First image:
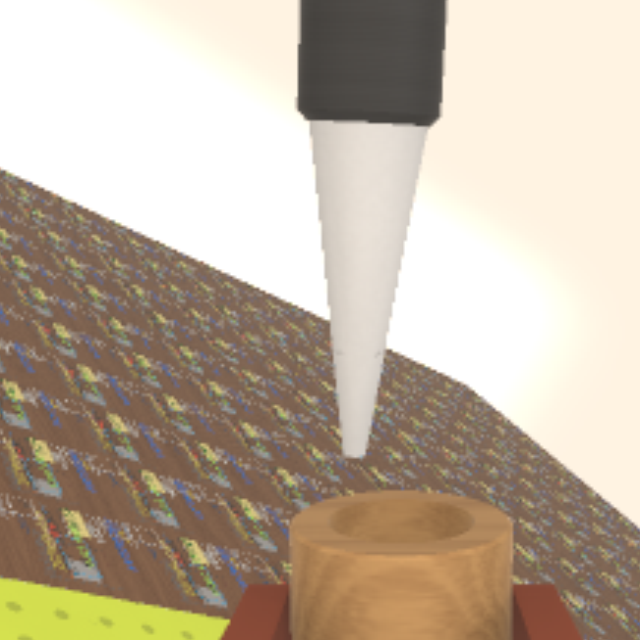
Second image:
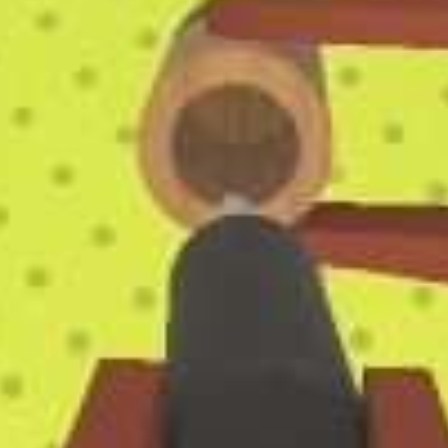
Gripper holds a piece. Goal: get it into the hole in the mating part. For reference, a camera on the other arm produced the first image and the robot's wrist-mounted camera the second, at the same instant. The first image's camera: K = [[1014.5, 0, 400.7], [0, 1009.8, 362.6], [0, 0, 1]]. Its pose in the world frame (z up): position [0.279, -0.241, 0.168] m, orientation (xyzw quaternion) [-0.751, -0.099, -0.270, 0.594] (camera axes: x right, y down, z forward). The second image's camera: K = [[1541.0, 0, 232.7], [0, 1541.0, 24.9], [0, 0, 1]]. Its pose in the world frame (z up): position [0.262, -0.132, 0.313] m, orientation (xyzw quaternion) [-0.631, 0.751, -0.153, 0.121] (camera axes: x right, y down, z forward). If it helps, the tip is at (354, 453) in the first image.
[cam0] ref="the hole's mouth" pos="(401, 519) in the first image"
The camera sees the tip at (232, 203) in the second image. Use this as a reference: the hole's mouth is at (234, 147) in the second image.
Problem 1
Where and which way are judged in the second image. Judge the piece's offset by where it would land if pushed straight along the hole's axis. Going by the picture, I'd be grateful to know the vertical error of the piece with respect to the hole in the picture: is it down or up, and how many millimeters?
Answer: Down, 5 mm

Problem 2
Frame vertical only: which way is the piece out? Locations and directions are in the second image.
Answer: Toward the bottom

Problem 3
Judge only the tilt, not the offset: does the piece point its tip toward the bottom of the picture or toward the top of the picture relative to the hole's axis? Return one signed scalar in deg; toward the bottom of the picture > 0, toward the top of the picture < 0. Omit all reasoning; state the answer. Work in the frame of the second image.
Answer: 3
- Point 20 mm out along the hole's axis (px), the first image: (401, 333)
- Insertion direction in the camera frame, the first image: [0.00, 0.99, 0.15]
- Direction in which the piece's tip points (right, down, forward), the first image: [-0.05, 0.98, 0.21]
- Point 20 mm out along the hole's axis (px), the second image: (229, 191)
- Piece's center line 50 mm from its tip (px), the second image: (251, 339)
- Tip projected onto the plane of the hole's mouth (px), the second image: (234, 187)
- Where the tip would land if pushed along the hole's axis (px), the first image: (354, 520)

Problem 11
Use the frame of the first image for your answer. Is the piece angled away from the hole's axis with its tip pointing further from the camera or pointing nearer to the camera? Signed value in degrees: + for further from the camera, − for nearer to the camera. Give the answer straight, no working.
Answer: 4

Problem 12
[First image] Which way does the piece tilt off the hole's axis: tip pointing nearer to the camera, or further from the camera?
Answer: Further
